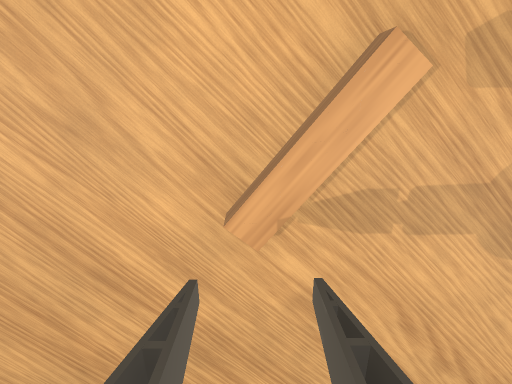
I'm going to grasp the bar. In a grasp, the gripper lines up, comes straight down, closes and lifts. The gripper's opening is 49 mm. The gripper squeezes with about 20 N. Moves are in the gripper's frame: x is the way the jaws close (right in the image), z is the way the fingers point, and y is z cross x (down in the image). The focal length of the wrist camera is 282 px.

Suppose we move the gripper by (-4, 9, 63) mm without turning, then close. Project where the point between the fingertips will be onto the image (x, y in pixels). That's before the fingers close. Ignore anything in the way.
(248, 237)

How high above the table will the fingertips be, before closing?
12 mm

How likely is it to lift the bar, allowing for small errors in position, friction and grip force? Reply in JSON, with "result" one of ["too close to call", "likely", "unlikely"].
{"result": "unlikely"}

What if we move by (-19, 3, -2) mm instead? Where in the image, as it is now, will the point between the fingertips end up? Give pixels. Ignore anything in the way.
(211, 299)

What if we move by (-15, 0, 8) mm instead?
(223, 278)

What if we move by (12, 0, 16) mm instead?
(280, 268)

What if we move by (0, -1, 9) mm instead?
(255, 274)
